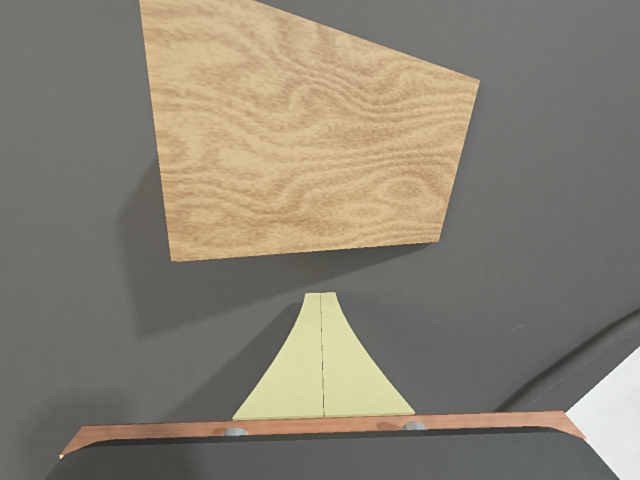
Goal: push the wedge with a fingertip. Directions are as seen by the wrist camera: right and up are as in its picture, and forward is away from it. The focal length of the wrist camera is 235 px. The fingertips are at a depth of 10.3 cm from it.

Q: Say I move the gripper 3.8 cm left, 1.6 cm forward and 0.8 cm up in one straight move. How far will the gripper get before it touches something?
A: About 1.3 cm

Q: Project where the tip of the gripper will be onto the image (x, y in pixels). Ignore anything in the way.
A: [245, 274]

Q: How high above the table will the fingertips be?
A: -1.2 cm
